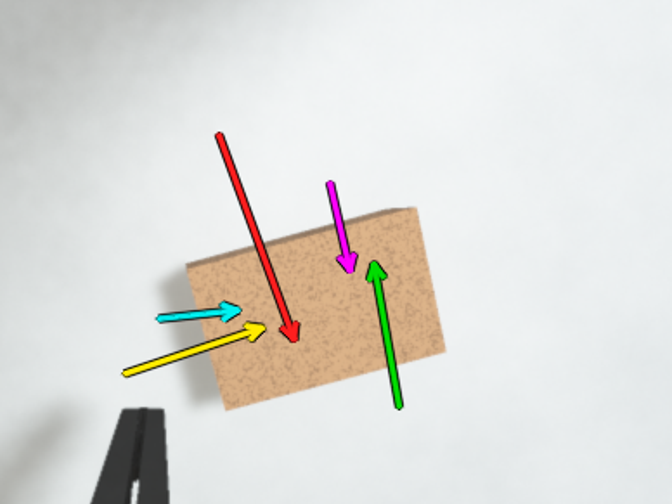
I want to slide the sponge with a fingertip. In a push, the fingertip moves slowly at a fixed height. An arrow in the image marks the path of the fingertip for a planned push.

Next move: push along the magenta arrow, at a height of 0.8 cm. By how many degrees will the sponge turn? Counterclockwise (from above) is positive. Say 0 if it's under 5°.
-26
